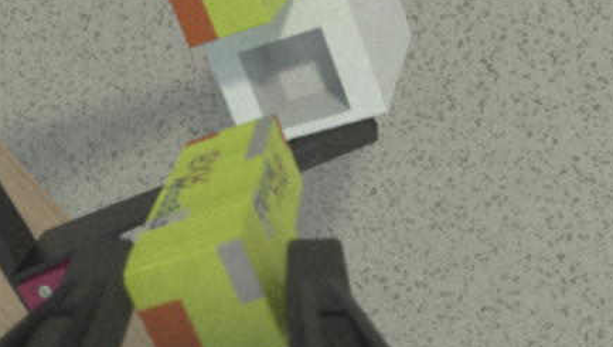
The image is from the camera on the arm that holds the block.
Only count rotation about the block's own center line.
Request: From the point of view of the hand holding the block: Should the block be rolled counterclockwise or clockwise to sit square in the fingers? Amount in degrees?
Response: Clockwise, 21°
